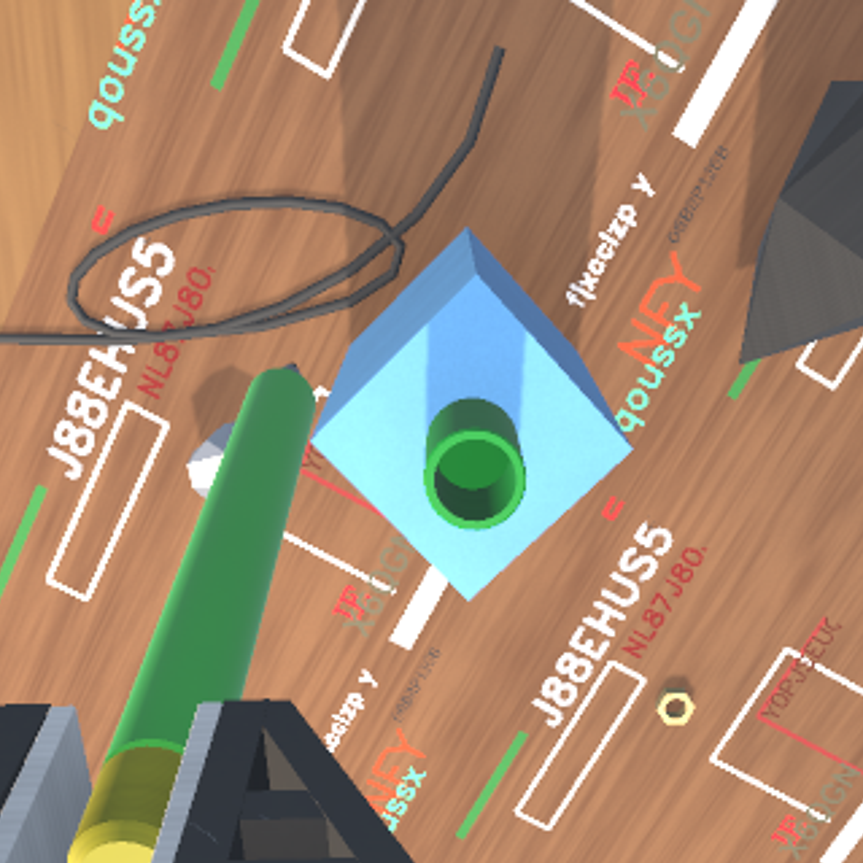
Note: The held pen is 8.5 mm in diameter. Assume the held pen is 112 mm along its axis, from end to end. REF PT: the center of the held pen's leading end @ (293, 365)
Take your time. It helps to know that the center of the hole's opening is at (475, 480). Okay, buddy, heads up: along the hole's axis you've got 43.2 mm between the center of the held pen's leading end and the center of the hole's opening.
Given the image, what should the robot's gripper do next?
Tilt the held pen's tail end 8° up in the image, pivoting on its leading end. Move the held pen 2.47 cm right and 2.54 cm down in the image. Then slide it straight in.
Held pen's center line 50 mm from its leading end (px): (245, 515)
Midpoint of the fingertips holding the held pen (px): (152, 787)
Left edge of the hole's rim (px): (434, 480)
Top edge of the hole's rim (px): (474, 439)
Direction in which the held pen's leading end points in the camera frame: [-0.02, -0.56, 0.83]
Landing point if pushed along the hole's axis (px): (319, 322)
